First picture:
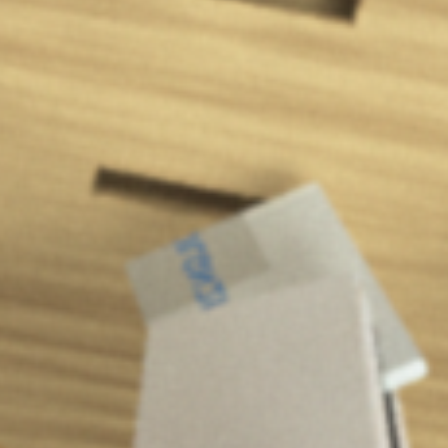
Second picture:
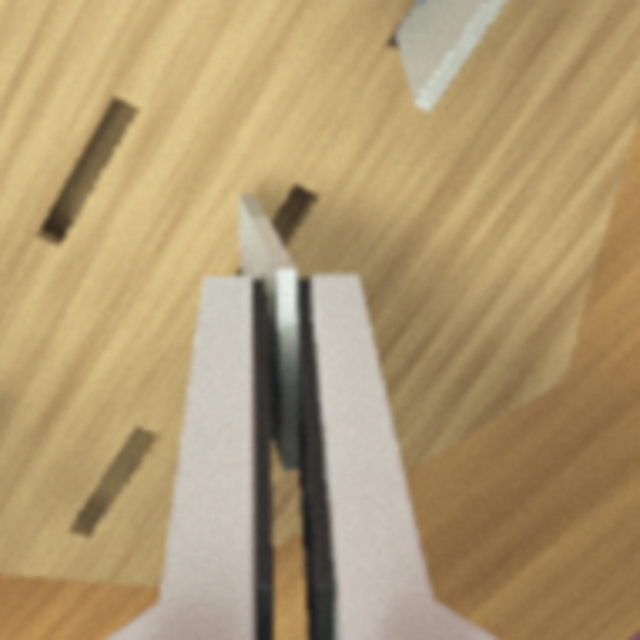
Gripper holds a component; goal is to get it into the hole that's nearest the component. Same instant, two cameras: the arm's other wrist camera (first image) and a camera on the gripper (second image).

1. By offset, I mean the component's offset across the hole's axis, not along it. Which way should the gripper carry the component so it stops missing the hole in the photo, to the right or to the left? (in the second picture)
It should carry it to the right.
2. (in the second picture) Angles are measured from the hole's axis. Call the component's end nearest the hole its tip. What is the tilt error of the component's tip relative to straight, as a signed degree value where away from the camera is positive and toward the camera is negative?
+15°
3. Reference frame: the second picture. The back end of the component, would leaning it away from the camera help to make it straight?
Yes
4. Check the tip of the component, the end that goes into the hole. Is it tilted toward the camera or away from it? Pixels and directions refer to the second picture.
Away from it
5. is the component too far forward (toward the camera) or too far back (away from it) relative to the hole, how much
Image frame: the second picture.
too far forward, 4.1 mm
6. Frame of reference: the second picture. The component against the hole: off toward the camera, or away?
toward the camera
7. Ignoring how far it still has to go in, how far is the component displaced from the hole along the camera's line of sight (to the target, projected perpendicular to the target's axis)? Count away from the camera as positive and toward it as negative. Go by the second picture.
-4.1 mm
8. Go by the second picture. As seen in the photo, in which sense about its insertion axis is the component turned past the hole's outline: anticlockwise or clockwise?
anticlockwise
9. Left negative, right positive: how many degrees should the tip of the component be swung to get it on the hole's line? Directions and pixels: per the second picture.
8°
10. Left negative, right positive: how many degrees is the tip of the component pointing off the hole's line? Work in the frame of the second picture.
-8°
